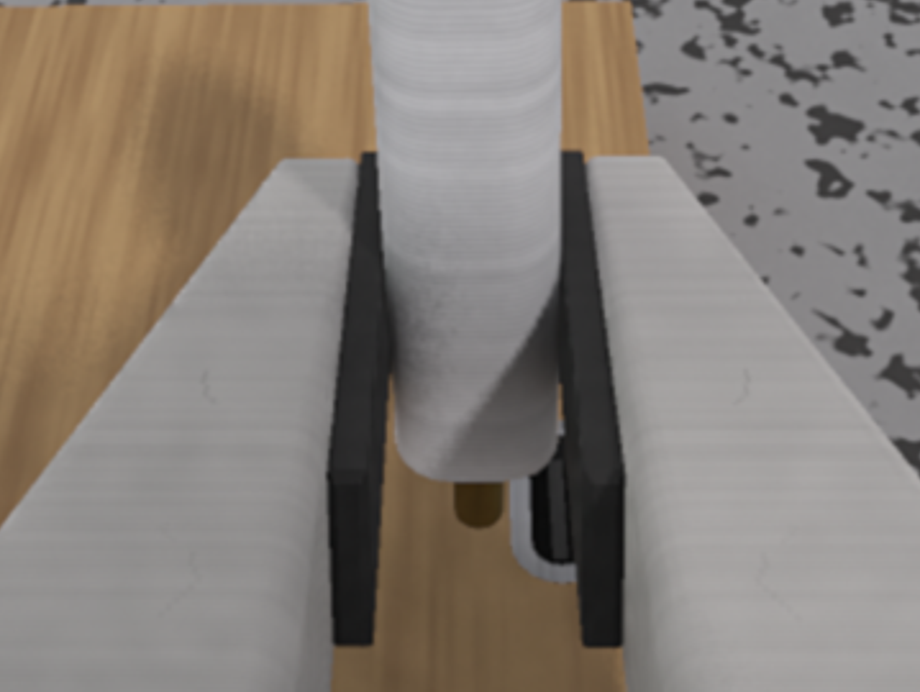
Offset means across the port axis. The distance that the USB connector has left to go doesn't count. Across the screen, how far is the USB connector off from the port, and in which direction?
4.2 mm to the left
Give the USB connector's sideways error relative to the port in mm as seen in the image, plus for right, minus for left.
-4.2 mm
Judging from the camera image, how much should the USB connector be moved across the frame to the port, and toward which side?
4.2 mm toward the right
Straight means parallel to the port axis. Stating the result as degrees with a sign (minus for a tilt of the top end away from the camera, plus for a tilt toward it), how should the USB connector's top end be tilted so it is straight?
-3°
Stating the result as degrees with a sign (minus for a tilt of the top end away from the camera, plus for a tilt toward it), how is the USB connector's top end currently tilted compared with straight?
+3°
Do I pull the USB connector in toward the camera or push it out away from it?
Push it out away from the camera, 2.1 mm.
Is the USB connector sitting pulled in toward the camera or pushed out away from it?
Pulled in toward the camera, 2.1 mm.
